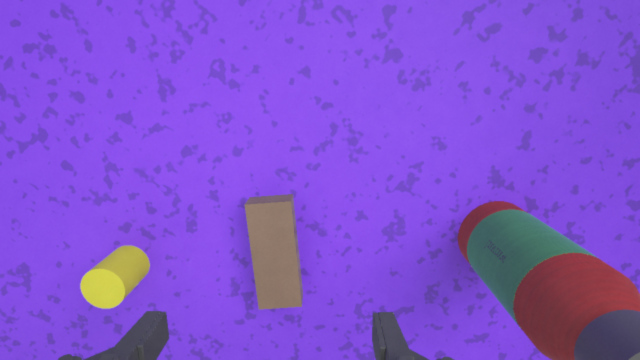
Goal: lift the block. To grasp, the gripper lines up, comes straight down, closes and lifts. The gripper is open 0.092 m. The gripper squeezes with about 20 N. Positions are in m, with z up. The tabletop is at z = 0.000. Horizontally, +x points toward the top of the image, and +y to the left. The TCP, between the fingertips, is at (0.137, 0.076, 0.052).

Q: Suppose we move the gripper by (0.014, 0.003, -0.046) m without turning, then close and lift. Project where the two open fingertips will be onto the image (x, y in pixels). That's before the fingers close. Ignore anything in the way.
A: (193, 252) and (358, 252)

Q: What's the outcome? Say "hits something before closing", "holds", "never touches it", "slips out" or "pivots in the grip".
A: holds
